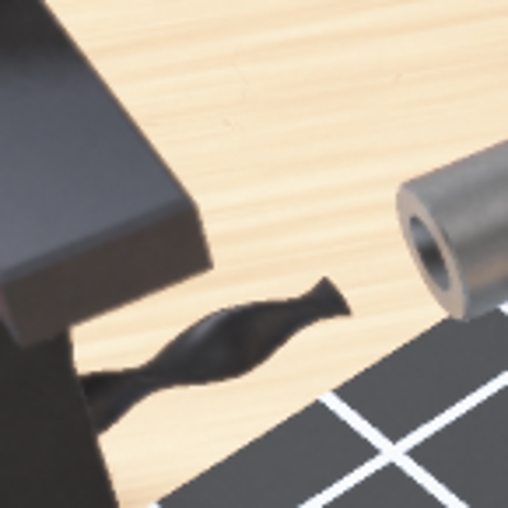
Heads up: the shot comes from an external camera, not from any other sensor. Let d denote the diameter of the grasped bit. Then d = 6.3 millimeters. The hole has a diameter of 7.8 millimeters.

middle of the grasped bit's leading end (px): x=337, y=296
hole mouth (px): x=429, y=254
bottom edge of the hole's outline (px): x=447, y=292
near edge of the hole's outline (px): x=439, y=249
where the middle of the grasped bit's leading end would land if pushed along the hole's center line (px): x=431, y=256
